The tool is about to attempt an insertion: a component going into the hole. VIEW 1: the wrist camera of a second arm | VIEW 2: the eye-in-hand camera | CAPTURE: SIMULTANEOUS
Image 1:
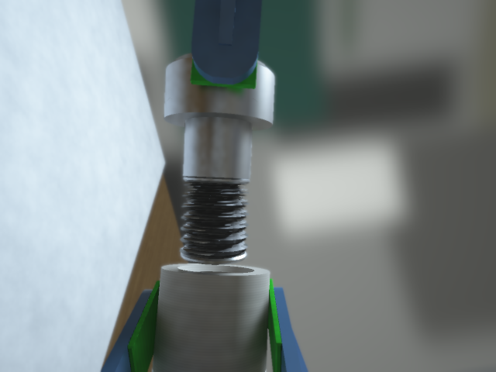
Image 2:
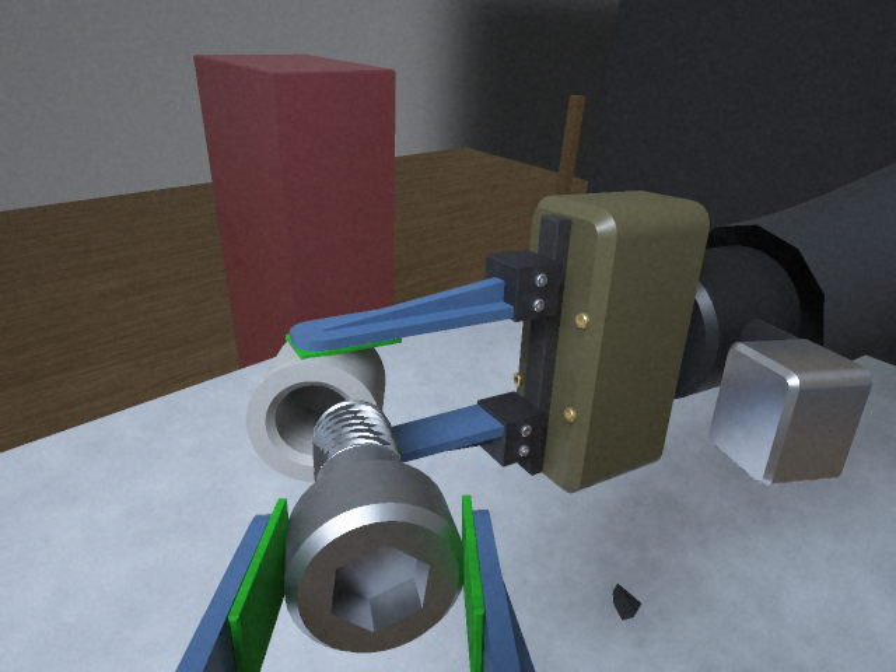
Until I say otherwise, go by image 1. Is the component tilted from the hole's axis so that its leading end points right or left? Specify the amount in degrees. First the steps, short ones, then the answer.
Leading end at x=213, y=256
30 mm back along its center line: x=218, y=153
If it were straight, that would be at x=220, y=156
The difference has a component of 2.2 px left
At about 3.36 px/mm, that's 2.2 / 3.36 = 0.7 mm
Its back end leans asin(0.7 / 30) = 1° that way, so its leading end points right
Answer: 1° right
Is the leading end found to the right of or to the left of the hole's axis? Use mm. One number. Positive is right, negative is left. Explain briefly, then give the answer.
Leading end at x=213, y=256, hole at x=216, y=268
Gap along the axis ≈ 4.5 mm
Pushed straight in, it lands at x=212, y=272
Its miss has a component of 3.3 px left
Scale that way ≈ 3.28 px/mm
Offset = 3.3 / 3.28 = 1.0 mm
Answer: -1.0
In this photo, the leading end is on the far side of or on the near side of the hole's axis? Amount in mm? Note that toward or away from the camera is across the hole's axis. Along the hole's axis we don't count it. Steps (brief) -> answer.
Image 1: leading end at x=213, y=256, hole at x=216, y=268
Image 2: leading end at x=352, y=433, hole at x=313, y=424
Let g be the gap along the axis, d the offset away from image 1's camera, and s the offset to the right in image 1
s ≈ -1.0 mm
In image 1 it looks 3.5 mm out along the axis: 1.0 g + 0.1 d = 3.5
In image 2 it looks 9.7 mm across the axis (right is positive): -0.91 d - 0.41 s = 9.7
Solving: g = 4.5 mm, d = -10.2 mm
Answer: 10.2 mm to the near side
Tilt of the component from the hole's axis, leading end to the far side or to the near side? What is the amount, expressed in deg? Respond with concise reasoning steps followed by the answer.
If it were straight, the component would be seen about 86° from end-on
It's seen about 76° from end-on
Its back end leans 86 - 76 = 10° to the near side, so its leading end points to the far side
Answer: 10° to the far side
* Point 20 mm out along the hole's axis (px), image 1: x=220, y=206
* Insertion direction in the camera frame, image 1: [-0.05, 0.99, -0.16]
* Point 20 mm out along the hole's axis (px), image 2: x=299, y=466
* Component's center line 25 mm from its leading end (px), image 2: x=362, y=489
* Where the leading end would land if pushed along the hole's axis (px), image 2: x=353, y=425
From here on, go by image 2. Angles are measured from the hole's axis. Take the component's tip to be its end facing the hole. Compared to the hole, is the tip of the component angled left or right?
Left.
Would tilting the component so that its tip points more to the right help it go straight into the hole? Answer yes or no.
yes
